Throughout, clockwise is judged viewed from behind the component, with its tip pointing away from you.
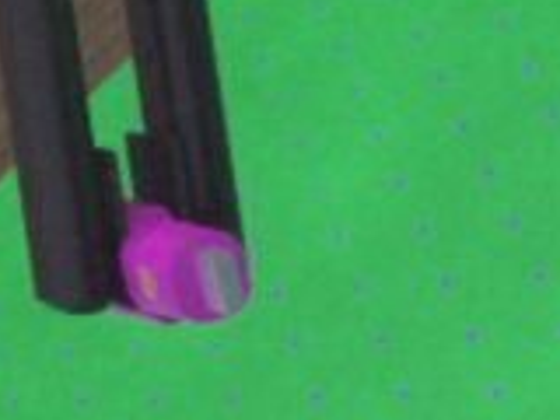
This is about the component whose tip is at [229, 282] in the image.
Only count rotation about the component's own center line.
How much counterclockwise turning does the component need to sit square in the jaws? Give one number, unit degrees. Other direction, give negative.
6
